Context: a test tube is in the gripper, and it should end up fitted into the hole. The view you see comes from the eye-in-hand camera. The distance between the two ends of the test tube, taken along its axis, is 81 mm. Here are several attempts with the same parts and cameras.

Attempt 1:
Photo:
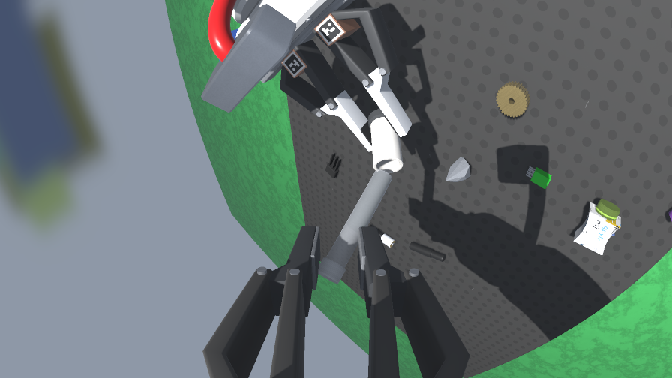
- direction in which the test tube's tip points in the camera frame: [0.49, -0.79, 0.38]

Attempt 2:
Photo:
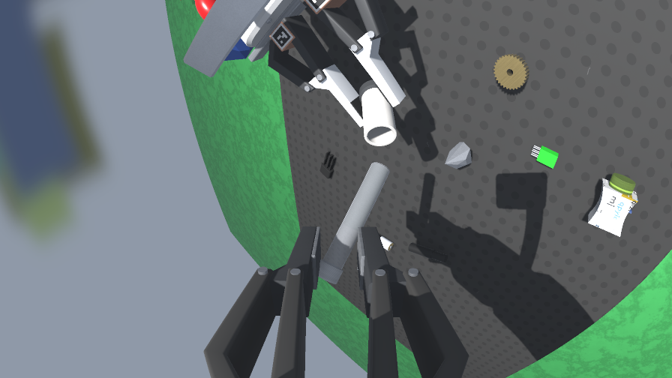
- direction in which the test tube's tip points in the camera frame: [0.45, -0.87, 0.18]
